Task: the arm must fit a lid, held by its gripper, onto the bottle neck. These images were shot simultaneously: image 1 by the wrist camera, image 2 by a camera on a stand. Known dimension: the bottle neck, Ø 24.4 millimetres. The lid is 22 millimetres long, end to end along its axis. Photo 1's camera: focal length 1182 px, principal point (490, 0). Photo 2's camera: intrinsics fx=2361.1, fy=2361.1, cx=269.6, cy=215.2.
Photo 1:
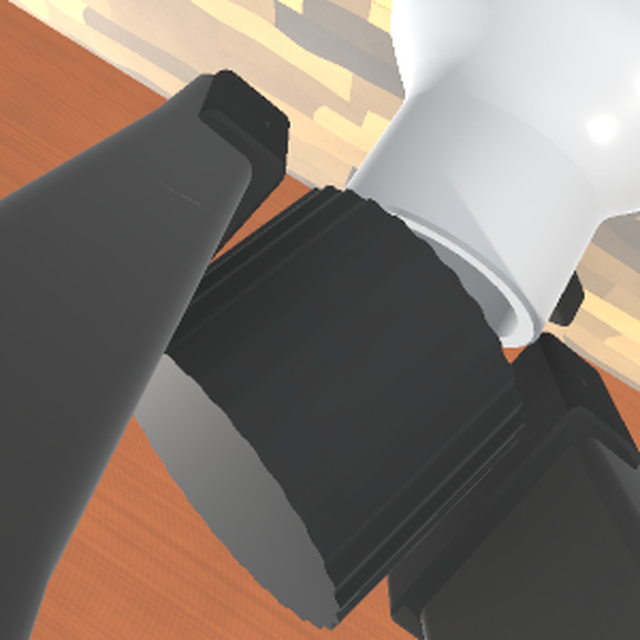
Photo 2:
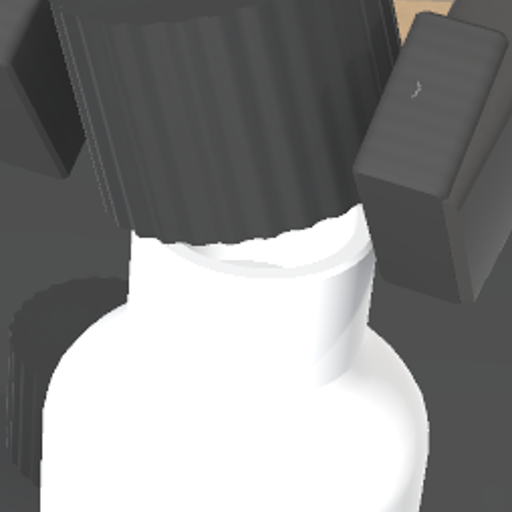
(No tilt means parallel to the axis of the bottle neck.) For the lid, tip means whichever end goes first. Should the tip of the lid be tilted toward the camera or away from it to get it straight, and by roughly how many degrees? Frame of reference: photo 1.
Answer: Toward the camera, 7.0°

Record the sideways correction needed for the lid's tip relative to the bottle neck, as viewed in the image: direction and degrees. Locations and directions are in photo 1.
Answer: Left, 16.9°

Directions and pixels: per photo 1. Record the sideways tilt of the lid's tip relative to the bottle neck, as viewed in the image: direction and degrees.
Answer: Right, 16.9°

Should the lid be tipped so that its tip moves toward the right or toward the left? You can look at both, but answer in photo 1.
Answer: Its tip should move toward the left.
